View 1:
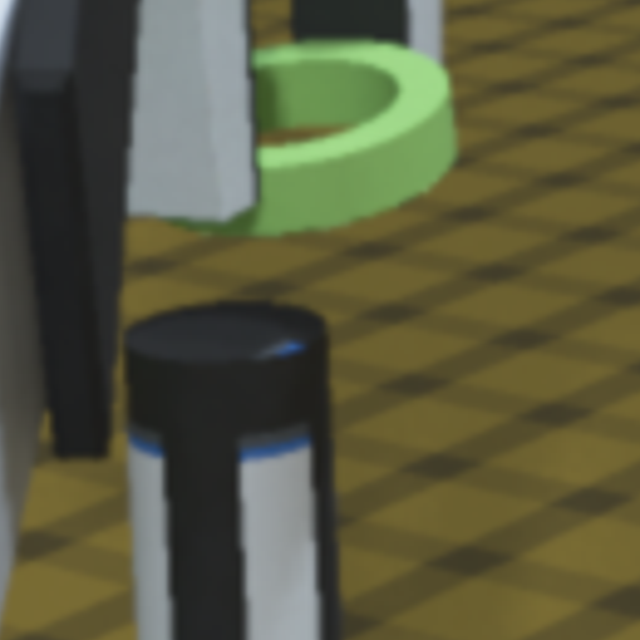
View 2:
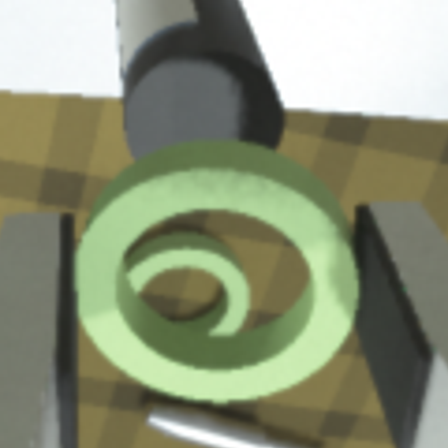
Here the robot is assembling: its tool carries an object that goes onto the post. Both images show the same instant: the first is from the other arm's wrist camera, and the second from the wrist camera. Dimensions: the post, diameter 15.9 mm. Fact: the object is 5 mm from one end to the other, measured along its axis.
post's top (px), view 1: (225, 330)
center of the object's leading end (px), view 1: (296, 169)
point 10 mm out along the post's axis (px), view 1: (218, 201)
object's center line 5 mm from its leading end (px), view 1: (287, 107)
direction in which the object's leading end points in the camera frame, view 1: [0.12, 0.97, 0.21]
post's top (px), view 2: (205, 124)
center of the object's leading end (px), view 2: (218, 258)
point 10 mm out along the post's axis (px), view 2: (216, 176)
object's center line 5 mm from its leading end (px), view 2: (214, 291)
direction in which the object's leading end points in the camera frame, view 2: [0.14, -0.53, 0.84]
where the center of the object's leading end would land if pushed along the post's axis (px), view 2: (203, 185)
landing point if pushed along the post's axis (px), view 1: (304, 337)
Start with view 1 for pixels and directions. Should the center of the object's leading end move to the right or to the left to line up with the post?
left
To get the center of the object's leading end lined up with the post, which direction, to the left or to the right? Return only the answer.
left
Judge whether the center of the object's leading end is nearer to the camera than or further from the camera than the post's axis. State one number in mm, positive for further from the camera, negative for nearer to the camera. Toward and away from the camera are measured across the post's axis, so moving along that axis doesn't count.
-3.3
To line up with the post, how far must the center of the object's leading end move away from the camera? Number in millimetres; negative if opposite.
+3.3
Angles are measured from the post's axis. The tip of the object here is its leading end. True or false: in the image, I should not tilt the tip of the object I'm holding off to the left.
False
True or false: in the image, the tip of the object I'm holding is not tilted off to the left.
True
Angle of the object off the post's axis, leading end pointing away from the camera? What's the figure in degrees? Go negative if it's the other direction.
+8
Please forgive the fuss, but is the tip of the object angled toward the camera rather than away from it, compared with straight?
No
